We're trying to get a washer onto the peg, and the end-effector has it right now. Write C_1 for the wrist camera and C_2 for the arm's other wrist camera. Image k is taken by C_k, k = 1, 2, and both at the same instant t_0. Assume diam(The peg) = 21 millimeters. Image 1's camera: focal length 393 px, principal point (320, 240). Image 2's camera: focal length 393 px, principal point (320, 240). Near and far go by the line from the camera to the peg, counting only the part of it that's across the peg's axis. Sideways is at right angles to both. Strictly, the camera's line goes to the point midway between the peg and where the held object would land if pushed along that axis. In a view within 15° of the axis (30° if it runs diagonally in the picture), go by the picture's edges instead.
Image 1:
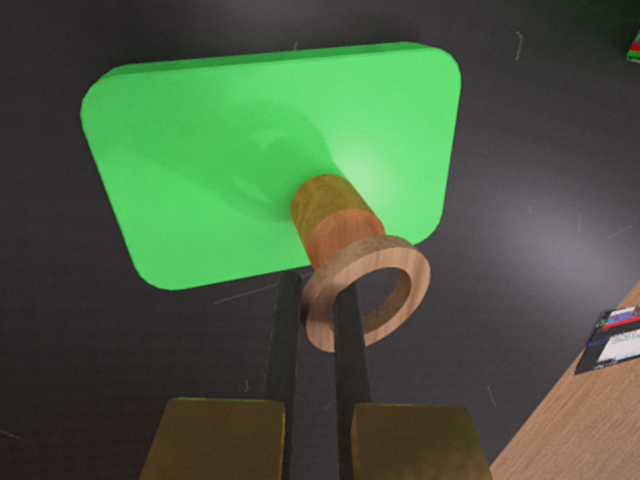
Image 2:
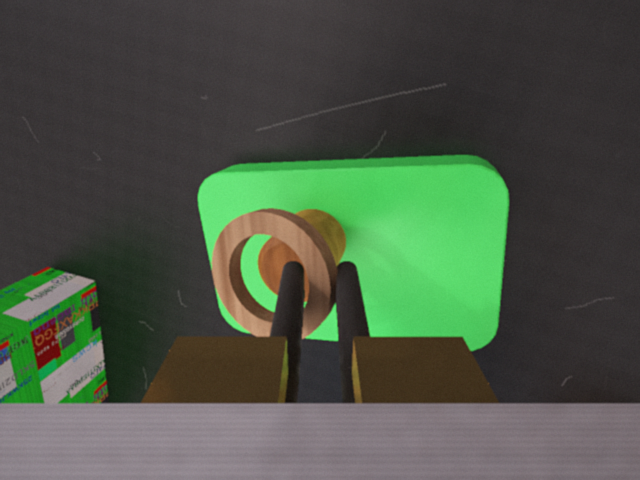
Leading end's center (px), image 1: (360, 289)
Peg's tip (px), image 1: (349, 249)
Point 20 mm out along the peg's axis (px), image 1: (380, 301)
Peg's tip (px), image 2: (290, 272)
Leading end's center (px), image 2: (277, 272)
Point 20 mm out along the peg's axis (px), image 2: (261, 311)
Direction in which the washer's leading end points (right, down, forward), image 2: [0.42, -0.25, 0.87]
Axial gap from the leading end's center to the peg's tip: 9.9 mm
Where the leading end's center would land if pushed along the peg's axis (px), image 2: (291, 256)
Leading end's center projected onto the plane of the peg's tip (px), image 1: (347, 265)
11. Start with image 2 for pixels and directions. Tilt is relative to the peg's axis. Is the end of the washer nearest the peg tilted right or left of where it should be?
right
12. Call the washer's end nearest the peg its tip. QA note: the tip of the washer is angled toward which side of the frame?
Right
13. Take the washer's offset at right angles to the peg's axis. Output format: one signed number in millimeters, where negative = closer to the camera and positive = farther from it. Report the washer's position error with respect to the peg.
-4.1
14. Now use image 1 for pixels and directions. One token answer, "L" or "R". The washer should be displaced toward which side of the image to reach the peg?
R
